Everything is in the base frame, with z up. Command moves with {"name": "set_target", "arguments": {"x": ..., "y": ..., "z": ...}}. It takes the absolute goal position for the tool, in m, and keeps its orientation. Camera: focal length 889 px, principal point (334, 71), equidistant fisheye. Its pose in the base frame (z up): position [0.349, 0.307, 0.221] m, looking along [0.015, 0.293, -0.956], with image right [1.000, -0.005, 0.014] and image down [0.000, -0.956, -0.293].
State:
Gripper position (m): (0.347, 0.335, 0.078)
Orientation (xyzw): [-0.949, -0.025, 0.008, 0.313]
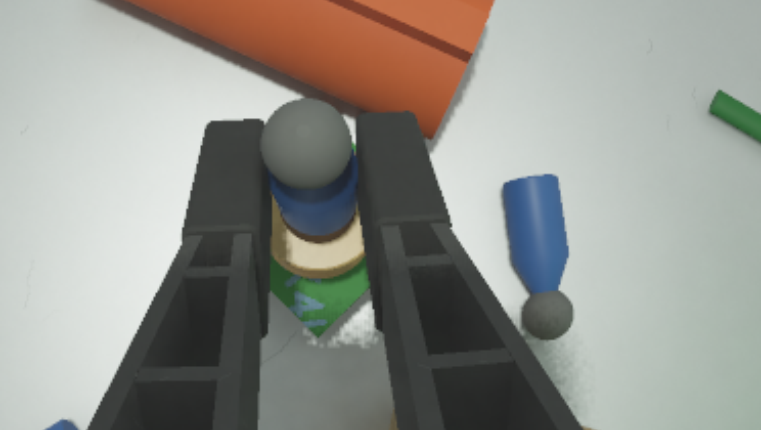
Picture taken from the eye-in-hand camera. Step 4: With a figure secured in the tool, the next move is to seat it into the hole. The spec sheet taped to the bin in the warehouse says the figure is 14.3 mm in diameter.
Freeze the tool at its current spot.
{"name": "set_target", "arguments": {"x": 0.347, "y": 0.335, "z": 0.078}}
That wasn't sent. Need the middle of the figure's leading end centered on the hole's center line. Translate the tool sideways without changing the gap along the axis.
{"name": "set_target", "arguments": {"x": 0.347, "y": 0.335, "z": 0.078}}
